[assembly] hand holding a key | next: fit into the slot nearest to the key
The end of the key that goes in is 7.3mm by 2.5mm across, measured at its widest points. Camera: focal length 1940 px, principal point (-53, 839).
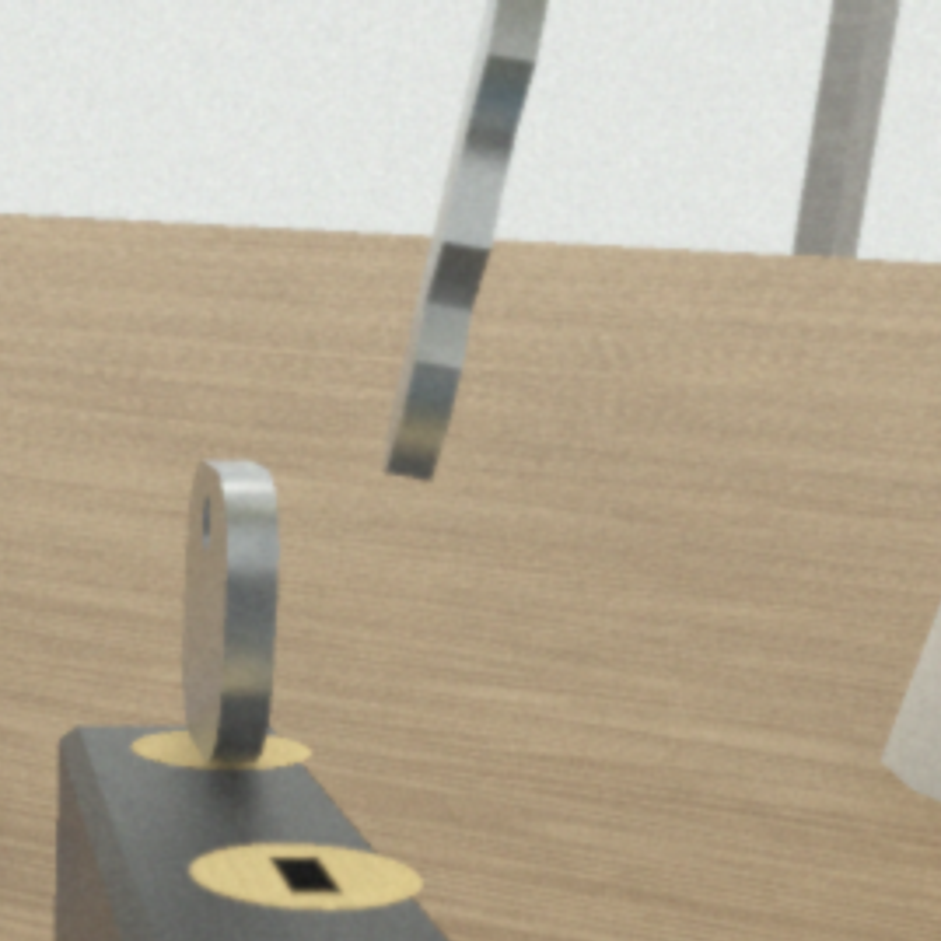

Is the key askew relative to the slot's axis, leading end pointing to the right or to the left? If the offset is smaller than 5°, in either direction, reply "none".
left
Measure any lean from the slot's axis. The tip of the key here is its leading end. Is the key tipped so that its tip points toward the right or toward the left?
Its tip points toward the left.
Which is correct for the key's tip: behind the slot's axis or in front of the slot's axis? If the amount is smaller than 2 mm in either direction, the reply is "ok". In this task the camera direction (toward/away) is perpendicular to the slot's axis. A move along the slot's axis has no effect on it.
ok
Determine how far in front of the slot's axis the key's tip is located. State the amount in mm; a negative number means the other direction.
-1.1
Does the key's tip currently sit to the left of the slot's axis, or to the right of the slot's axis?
right
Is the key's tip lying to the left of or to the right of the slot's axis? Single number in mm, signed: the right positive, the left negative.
4.2
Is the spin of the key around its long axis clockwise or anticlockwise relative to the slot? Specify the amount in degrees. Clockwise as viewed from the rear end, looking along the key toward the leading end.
8° clockwise
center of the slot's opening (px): (304, 875)
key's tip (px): (406, 476)
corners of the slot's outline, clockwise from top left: (268, 857), (317, 857), (344, 895), (291, 894)
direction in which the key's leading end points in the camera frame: [-0.18, 0.95, 0.25]
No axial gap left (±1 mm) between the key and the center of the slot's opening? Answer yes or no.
no
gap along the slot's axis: 23.0 mm
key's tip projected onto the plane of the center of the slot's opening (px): (378, 875)
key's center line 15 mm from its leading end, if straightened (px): (425, 191)
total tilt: 10°
